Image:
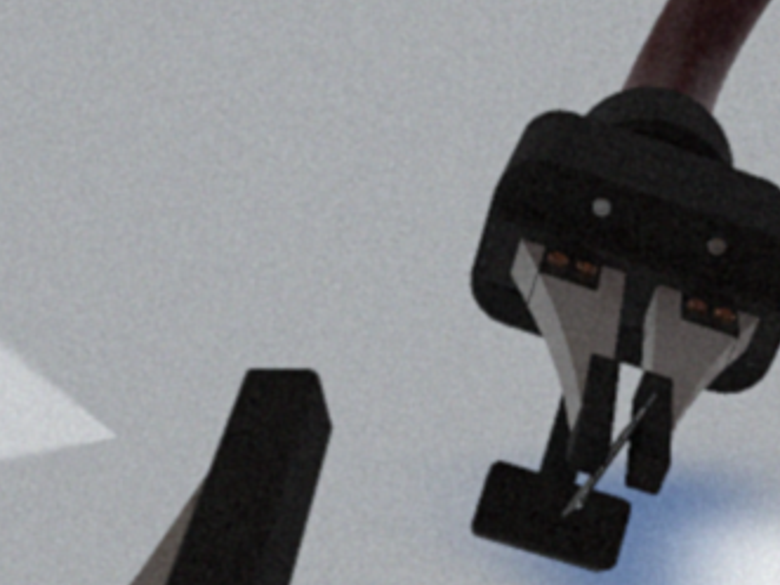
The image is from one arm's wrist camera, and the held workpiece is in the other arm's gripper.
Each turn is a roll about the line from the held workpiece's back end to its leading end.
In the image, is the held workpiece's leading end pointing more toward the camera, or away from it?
Toward
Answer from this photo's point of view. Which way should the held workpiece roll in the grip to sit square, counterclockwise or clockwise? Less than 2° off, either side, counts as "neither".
Counterclockwise
